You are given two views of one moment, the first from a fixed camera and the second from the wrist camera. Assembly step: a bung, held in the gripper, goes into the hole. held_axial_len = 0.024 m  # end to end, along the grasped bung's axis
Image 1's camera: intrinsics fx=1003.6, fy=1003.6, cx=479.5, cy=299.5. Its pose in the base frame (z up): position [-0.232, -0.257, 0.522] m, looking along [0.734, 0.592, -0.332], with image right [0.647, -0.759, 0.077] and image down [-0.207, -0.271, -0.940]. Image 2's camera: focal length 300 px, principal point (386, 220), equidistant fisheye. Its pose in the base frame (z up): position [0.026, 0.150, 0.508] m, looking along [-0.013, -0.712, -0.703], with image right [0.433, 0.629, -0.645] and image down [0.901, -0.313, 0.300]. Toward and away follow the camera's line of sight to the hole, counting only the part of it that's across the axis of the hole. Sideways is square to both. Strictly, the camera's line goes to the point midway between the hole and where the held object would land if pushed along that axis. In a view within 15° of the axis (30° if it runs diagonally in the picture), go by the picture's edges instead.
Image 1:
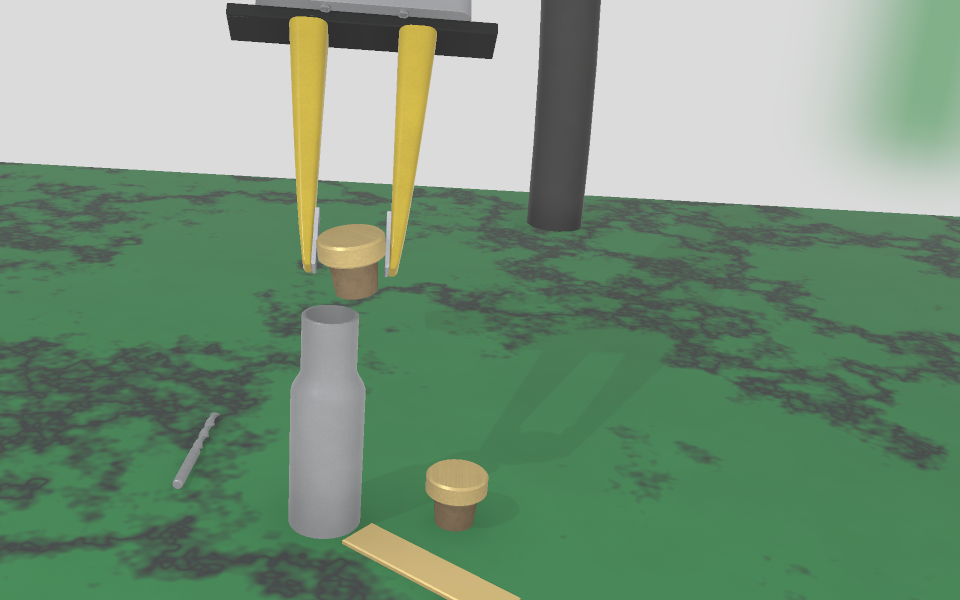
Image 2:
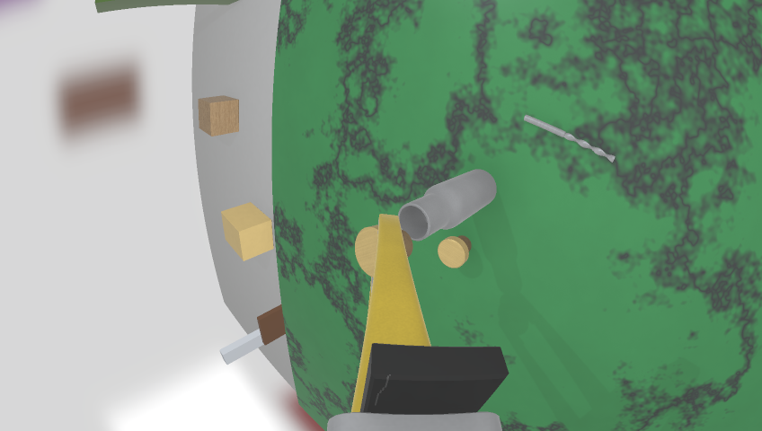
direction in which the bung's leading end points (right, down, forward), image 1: [0.05, 0.90, 0.42]
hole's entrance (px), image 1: (330, 314)
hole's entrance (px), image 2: (413, 222)
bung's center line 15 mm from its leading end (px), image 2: (383, 249)
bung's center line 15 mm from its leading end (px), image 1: (352, 256)
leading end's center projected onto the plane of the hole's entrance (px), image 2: (411, 238)
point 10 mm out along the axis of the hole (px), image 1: (331, 291)
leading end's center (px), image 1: (356, 290)
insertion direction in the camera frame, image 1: [-0.08, 0.94, 0.33]
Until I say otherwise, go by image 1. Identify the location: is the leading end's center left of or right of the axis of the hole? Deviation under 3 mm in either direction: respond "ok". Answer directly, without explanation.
right
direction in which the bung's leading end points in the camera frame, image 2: [0.68, -0.14, 0.72]
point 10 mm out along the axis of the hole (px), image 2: (402, 227)
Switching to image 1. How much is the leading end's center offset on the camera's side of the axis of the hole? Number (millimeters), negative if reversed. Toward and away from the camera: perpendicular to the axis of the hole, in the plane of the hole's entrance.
-1
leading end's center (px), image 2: (401, 244)
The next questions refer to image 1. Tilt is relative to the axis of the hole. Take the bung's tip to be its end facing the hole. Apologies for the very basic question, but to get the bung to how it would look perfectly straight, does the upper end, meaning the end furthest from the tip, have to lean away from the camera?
Yes
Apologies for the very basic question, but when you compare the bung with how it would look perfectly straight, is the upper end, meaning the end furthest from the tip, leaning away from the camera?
No
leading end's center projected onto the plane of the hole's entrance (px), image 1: (355, 314)
